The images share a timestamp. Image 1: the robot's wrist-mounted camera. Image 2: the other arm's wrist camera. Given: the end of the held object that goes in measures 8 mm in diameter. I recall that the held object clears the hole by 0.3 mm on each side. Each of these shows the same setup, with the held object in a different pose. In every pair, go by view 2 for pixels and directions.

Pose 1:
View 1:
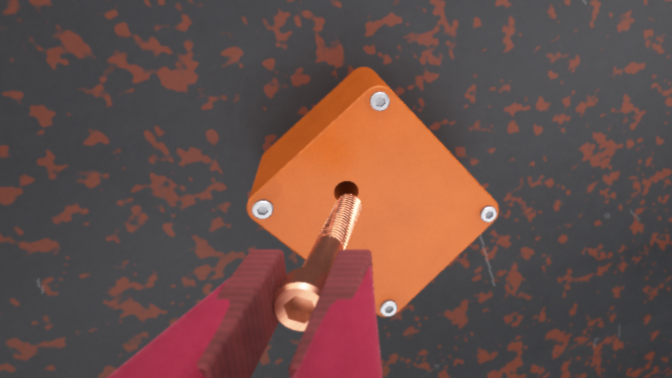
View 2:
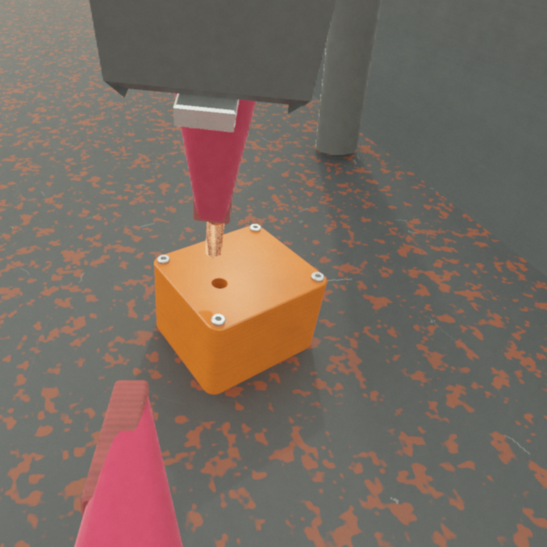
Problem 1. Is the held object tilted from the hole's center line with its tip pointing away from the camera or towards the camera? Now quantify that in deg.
17° away

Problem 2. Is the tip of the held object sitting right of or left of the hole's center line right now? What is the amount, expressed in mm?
4 mm left

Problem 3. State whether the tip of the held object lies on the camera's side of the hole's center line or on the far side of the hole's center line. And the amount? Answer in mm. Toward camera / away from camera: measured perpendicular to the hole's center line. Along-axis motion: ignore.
0 mm
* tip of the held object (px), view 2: x=213, y=251
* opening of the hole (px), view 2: x=219, y=283
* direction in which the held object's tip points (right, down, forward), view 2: [-0.01, 0.58, 0.81]

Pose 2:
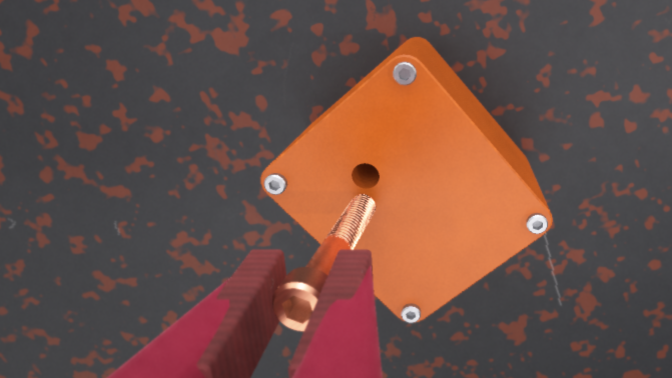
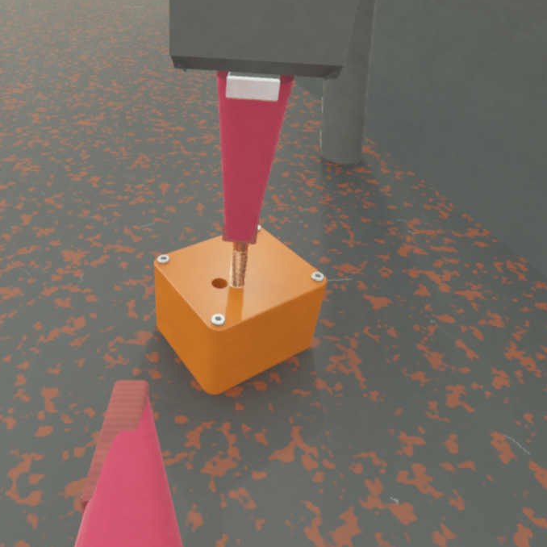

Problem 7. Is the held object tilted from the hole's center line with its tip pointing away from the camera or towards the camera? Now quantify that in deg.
6° away

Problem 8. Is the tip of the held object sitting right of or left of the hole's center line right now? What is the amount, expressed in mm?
9 mm right

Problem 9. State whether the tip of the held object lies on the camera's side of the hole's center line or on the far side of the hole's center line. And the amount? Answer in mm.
1 mm to the camera's side

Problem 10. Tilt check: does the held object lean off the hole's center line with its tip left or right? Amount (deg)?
0°
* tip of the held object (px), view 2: x=237, y=283
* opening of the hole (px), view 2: x=219, y=283
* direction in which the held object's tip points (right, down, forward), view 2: [-0.01, 0.72, 0.69]
